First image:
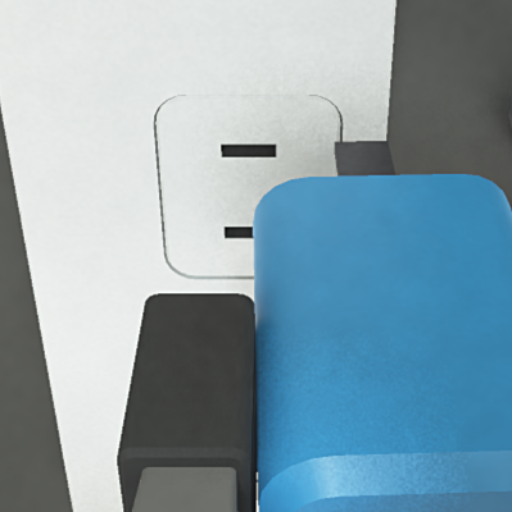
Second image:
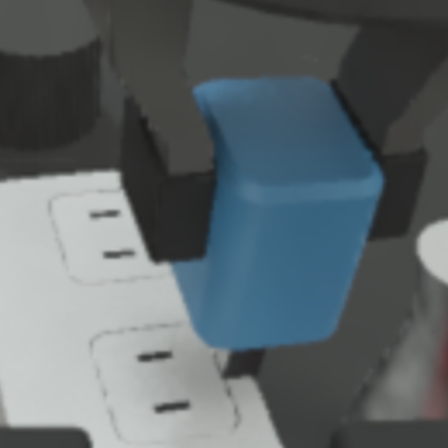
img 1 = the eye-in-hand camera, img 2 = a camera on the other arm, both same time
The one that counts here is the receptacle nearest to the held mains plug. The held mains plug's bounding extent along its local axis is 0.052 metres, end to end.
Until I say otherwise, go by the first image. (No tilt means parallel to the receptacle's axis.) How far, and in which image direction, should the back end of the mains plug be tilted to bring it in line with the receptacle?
2° to the left
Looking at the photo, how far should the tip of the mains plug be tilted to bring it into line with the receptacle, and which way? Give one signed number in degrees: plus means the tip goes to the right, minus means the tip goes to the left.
2°
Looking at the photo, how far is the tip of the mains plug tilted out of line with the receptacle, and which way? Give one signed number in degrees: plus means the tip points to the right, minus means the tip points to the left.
-2°
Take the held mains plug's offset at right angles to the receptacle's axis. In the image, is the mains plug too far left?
No
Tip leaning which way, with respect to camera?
Toward the camera.
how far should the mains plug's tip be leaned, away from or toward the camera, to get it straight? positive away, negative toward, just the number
+3°
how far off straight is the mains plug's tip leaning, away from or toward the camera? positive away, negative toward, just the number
-3°
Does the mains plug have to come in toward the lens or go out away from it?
out
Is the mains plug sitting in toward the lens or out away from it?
in
